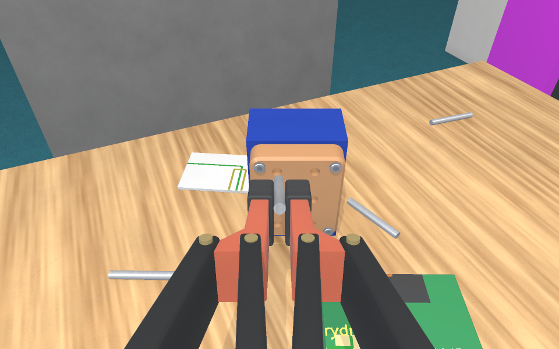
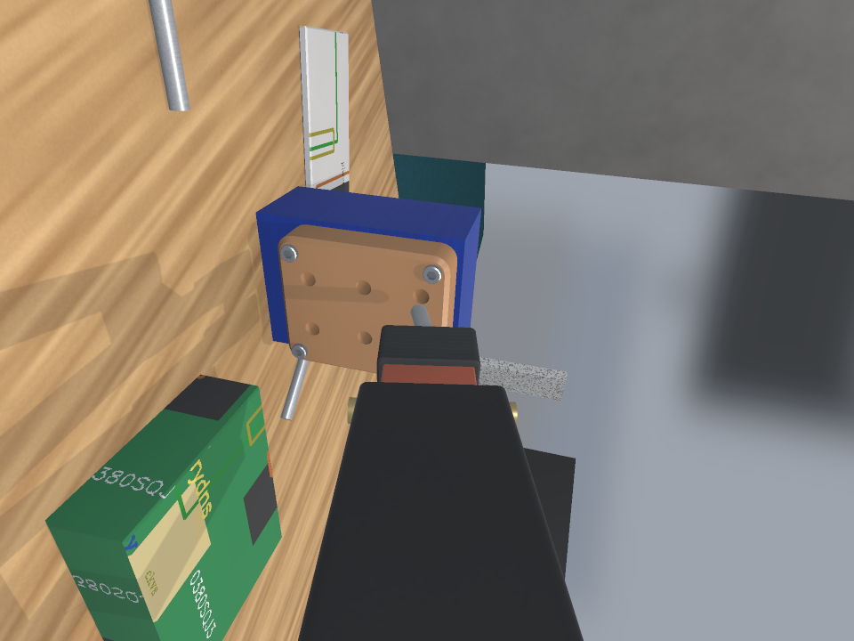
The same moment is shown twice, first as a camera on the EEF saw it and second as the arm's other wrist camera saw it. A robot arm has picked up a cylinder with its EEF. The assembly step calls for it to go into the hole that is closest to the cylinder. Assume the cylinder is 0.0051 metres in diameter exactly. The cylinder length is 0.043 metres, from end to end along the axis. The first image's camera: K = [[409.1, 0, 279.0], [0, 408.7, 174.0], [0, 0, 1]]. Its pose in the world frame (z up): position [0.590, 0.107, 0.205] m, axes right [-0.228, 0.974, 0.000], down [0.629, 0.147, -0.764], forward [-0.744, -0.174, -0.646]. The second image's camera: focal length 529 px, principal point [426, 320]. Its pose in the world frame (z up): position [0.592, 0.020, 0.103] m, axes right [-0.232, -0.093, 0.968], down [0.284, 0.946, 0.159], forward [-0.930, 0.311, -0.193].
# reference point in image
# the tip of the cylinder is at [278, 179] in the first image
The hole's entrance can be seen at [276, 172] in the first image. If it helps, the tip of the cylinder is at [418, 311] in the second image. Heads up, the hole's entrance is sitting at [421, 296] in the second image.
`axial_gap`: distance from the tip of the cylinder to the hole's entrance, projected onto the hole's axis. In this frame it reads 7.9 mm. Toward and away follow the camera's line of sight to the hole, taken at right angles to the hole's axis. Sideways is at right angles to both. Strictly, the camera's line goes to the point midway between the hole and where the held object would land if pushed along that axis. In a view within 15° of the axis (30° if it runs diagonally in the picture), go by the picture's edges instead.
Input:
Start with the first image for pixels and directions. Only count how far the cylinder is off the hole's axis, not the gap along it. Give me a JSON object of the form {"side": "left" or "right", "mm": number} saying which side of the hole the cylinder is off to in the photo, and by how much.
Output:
{"side": "right", "mm": 1}
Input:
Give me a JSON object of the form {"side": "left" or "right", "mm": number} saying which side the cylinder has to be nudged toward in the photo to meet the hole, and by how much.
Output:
{"side": "left", "mm": 1}
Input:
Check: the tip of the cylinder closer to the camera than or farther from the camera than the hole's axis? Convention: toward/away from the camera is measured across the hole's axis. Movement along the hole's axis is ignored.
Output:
Closer
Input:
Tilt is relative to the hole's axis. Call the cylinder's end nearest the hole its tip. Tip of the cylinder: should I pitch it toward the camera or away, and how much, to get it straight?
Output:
Toward, 25°
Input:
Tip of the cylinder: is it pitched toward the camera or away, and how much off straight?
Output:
Away, 25°
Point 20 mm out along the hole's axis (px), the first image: [276, 197]
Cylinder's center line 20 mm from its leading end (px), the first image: [279, 191]
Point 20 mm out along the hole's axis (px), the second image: [403, 326]
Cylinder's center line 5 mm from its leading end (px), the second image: [421, 319]
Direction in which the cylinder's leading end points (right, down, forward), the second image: [-0.18, -0.52, 0.83]
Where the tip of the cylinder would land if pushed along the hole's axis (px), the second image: [424, 299]
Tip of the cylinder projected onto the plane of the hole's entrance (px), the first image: [278, 170]
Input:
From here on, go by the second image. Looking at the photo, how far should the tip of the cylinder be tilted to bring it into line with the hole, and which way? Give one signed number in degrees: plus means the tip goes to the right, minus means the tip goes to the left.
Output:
23°
